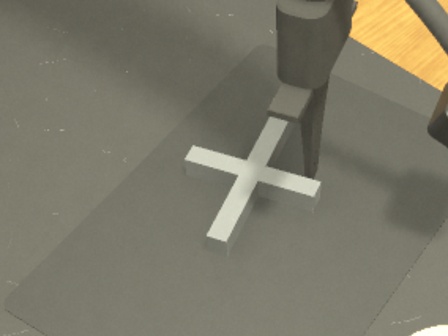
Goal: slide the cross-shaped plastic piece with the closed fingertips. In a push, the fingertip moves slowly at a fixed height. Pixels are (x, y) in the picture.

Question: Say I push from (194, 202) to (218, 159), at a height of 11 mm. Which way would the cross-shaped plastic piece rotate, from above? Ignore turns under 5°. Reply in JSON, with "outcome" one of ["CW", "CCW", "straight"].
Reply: {"outcome": "CW"}
